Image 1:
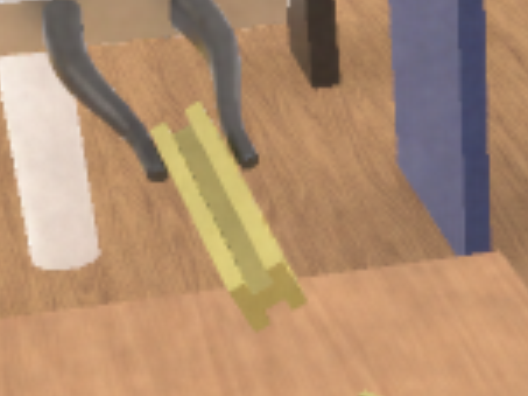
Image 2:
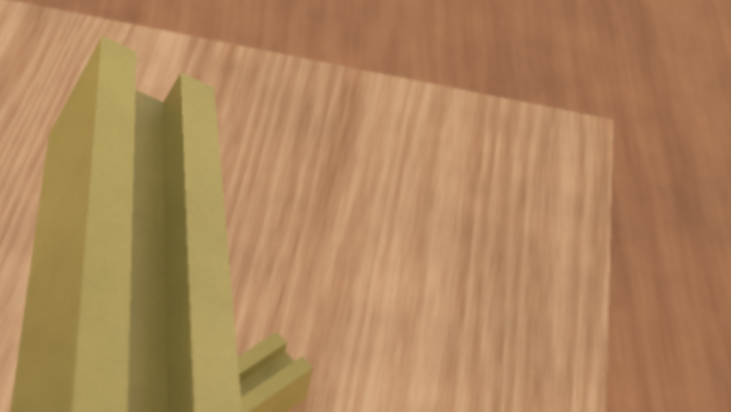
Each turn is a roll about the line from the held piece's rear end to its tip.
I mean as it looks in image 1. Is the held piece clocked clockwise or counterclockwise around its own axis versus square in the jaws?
Counterclockwise
